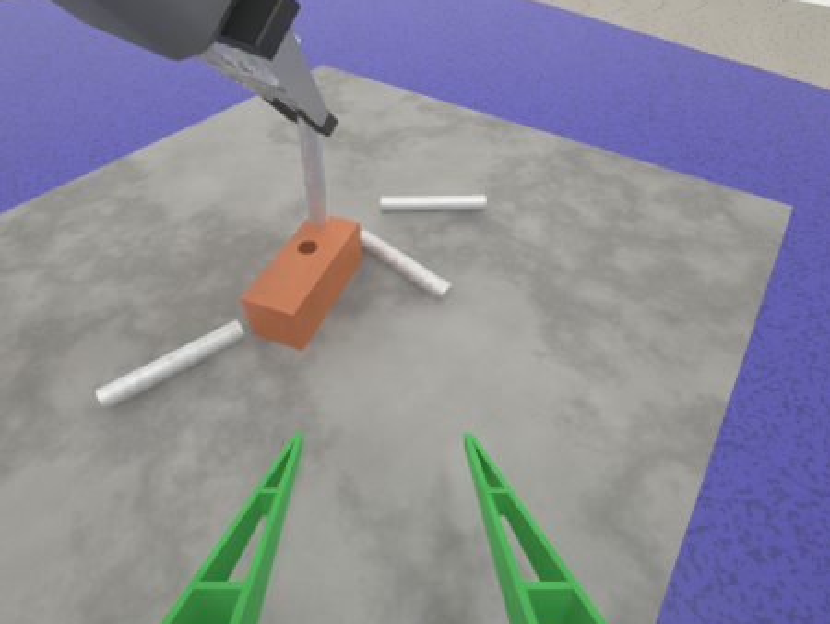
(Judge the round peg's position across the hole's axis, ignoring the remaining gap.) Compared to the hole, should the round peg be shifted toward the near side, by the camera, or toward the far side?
Toward the near side, 13.1 mm.

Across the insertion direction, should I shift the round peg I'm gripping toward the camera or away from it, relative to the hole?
I should shift it toward the camera.

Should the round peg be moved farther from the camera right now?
No

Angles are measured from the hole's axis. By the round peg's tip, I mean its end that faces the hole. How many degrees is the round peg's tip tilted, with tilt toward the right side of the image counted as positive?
-3°

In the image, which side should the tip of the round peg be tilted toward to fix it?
Right

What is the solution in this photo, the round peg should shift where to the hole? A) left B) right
A

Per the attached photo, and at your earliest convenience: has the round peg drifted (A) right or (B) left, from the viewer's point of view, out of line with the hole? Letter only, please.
A

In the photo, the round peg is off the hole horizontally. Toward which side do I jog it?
The left side
